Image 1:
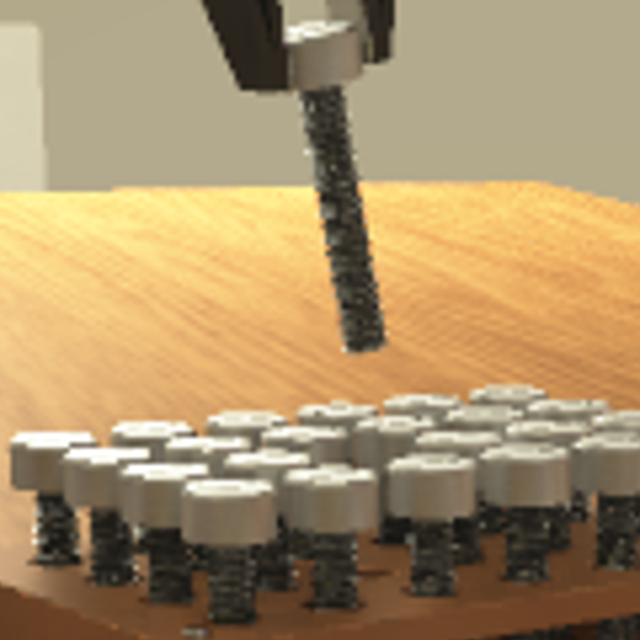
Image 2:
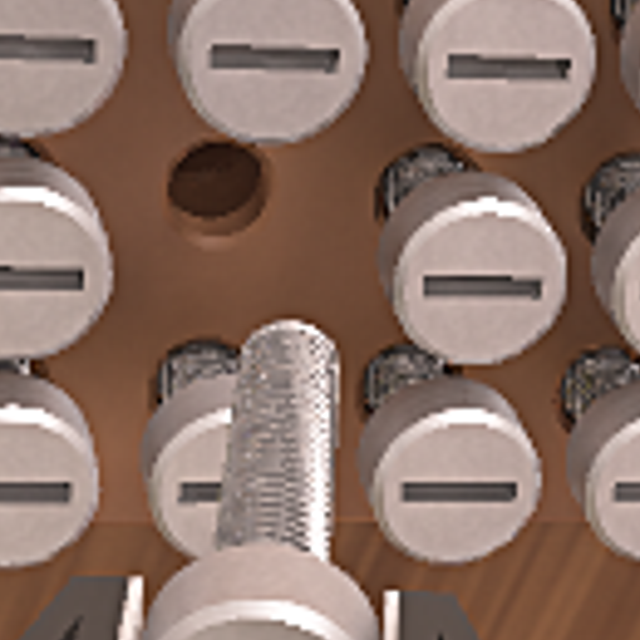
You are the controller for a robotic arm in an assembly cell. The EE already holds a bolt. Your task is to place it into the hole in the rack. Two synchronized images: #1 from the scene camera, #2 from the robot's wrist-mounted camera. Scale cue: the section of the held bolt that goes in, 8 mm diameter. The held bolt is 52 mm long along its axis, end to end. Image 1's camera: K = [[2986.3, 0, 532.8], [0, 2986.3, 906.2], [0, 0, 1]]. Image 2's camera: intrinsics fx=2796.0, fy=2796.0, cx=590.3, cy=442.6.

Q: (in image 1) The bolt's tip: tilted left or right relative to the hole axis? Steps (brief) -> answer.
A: Tip at [365, 347]
50 mm back along its center line: [312, 44]
If it were straight, that would be at [361, 37]
The difference has a component of 49.3 px left
At about 6.21 px/mm, that's 49.3 / 6.21 = 7.9 mm
Its back end leans asin(7.9 / 50) = 9° that way, so its tip points right
So: Right
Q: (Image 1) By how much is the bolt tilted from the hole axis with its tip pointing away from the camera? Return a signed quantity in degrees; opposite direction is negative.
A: 7
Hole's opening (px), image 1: [368, 571]
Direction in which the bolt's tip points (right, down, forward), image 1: [0.15, 0.89, 0.43]
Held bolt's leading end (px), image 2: [289, 365]
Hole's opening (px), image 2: [219, 193]
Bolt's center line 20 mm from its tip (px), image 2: [278, 479]
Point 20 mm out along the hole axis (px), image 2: [254, 277]
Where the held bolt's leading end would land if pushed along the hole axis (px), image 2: [219, 194]
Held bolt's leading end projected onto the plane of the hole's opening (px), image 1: [368, 571]
